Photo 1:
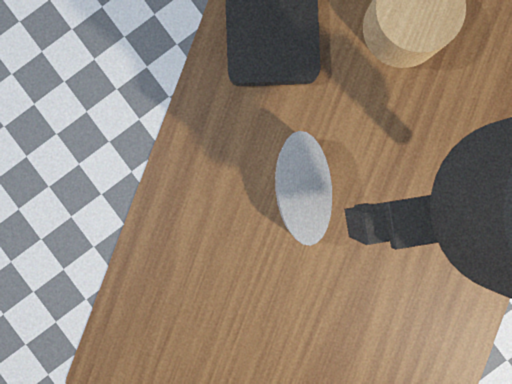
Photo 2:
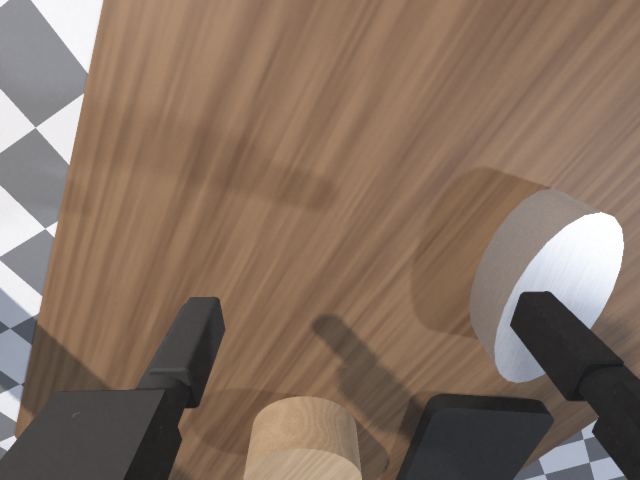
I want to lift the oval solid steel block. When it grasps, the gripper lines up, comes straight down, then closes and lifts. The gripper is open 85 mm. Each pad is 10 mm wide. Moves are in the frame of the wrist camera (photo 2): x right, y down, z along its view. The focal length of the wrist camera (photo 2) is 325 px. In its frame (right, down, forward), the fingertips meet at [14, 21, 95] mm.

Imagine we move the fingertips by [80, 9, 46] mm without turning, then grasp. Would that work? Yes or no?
Yes

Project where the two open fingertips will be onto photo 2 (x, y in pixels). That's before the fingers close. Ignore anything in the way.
[439, 310] and [635, 306]
